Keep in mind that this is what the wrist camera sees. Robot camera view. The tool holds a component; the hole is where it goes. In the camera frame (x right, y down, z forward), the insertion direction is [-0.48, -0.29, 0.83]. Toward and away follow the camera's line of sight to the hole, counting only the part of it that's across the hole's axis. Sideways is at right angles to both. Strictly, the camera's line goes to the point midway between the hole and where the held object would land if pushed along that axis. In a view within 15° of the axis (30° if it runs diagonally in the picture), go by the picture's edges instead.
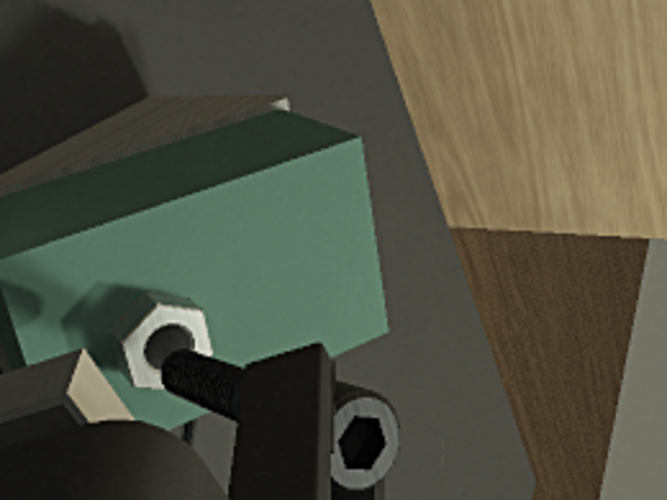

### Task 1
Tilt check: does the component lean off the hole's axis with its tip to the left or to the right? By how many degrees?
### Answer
left, 11°

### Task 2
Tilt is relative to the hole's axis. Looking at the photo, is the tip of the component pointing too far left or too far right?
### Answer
It's pointing too far left.

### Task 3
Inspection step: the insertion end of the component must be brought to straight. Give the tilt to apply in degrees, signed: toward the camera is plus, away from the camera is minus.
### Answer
10°
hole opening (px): (168, 349)
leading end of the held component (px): (180, 371)
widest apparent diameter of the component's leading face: 47 px
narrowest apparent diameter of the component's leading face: 41 px
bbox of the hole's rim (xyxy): [145, 325, 191, 371]
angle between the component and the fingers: 45°
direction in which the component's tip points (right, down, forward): [-0.52, -0.04, 0.85]
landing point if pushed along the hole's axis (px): (159, 348)
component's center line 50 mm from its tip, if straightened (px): (296, 495)
